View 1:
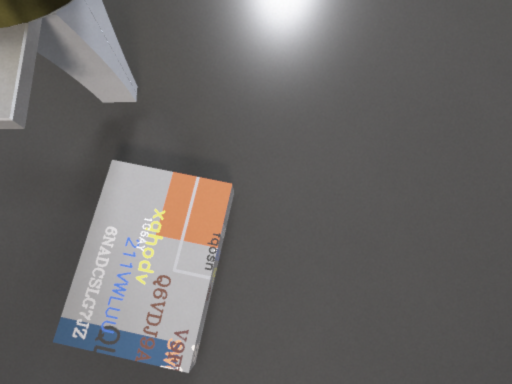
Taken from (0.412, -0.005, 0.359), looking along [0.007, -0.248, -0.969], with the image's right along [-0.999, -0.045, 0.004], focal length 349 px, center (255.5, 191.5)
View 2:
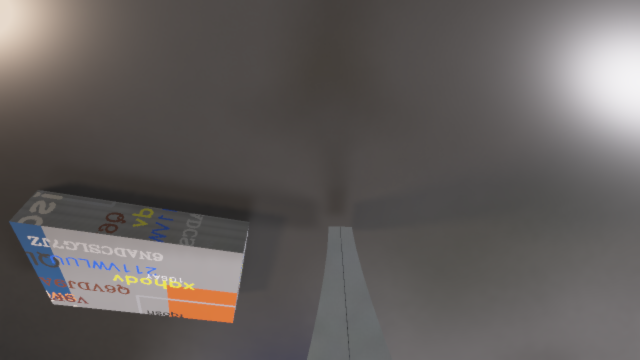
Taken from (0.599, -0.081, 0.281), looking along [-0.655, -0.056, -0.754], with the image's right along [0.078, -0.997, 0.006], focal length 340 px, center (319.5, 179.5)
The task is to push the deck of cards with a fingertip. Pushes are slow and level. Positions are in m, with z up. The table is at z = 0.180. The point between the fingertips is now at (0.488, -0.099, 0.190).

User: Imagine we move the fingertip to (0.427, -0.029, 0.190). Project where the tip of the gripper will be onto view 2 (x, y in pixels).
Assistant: (194, 306)

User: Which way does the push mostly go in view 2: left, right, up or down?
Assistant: left

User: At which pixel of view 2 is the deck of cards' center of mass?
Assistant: (147, 264)

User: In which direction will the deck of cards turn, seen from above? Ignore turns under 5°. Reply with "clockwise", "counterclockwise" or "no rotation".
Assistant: clockwise

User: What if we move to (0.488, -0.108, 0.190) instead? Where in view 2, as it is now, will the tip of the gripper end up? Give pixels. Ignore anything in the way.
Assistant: (360, 239)

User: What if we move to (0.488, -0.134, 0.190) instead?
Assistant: (421, 242)
